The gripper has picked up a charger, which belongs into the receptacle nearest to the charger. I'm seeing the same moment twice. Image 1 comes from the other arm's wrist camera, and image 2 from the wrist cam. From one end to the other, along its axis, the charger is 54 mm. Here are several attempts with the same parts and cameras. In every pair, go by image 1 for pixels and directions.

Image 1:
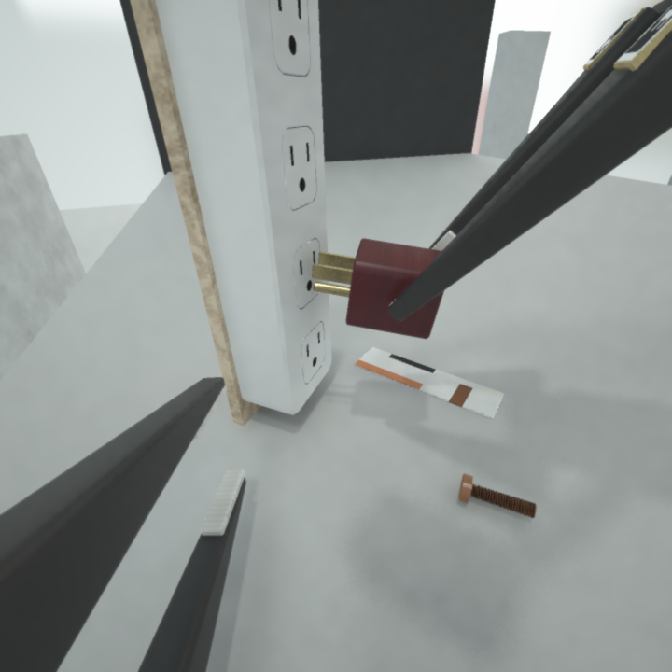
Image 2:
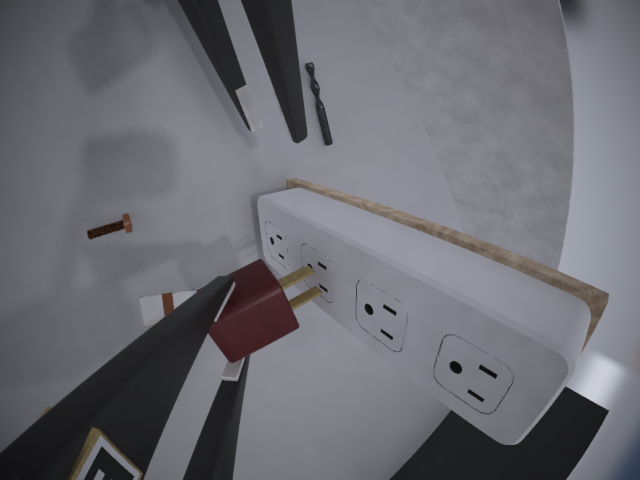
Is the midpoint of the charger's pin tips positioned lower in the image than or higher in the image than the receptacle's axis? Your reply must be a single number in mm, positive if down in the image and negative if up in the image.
0.0

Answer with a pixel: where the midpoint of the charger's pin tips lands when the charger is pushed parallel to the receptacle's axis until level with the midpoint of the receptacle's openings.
[308, 273]

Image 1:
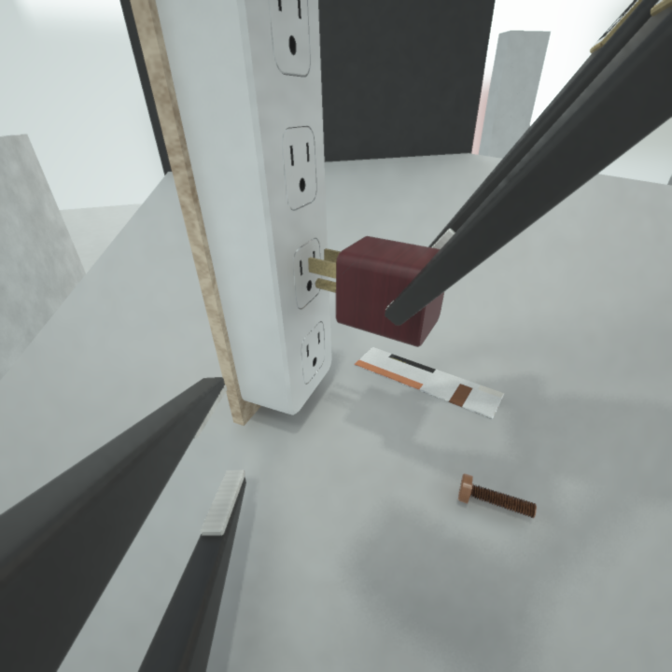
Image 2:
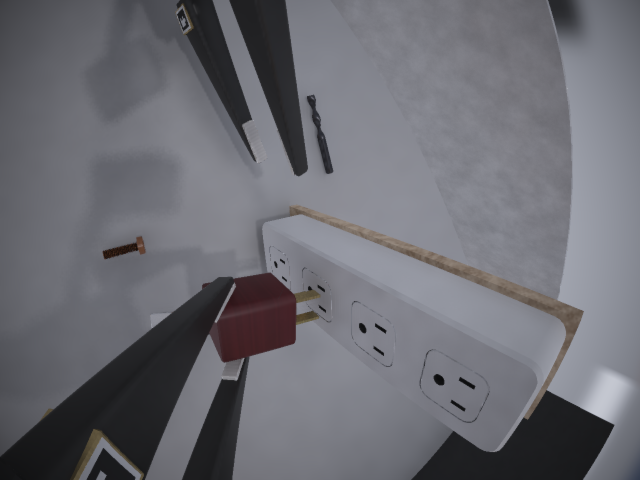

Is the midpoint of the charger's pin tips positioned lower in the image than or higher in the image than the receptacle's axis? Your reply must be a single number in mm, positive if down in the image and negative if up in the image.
-1.8

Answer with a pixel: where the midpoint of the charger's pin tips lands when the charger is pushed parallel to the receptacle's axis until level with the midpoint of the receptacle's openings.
[309, 269]
